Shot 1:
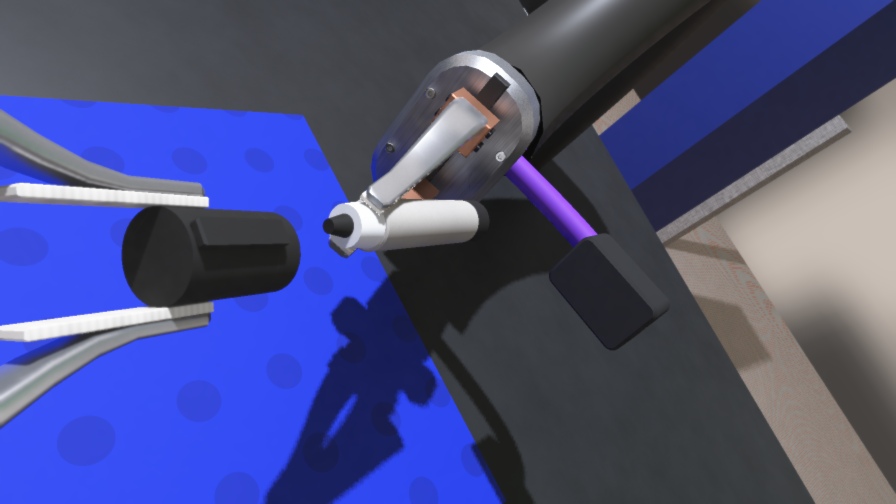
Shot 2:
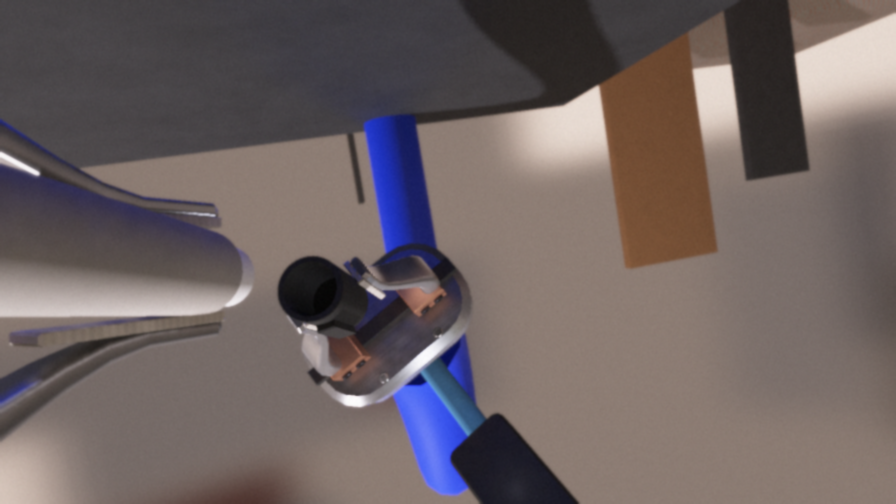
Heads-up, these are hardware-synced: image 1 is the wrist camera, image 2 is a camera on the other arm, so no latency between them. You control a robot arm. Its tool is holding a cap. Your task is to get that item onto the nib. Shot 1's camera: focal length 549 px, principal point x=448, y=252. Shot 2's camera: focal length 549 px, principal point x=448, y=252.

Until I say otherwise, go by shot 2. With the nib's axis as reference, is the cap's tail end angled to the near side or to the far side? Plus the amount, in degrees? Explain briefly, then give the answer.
Leading end at x=309, y=288
30 mm back along its center line: x=338, y=302
If it were straight, that would be at x=334, y=292
The difference has a component of 5.7 px to the near side
At about 2.83 px/mm, that's 5.7 / 2.83 = 2.0 mm
Its tail end leans asin(2.0 / 30) = 4° that way, so its leading end points to the far side
So: 4° to the near side

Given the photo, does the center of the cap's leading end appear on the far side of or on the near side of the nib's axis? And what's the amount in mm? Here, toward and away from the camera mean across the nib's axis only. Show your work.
Shot 2: leading end at x=309, y=288, nib at x=238, y=277
Shot 1: leading end at x=269, y=252, nib at x=328, y=226
Let g be the gap along the axis, d the offset away from shot 2's camera, and s the offset downward in shot 2
s ≈ -0.1 mm
In shot 2 it looks 20.0 mm out along the axis: 0.4 g - 0.92 d = 20.0
In shot 1 it looks 14.7 mm out along the axis: 0.68 g + 0.56 d - 0.47 s = 14.7
Solving: g = 29.0 mm, d = -9.1 mm
So: 9.1 mm to the near side
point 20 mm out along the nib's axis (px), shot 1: x=276, y=228
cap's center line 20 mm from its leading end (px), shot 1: x=204, y=254
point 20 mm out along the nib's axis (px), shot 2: x=268, y=282
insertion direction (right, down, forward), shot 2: [-0.04, -0.11, -0.99]
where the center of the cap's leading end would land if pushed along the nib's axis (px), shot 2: x=274, y=283
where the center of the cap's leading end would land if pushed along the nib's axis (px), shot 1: x=347, y=245
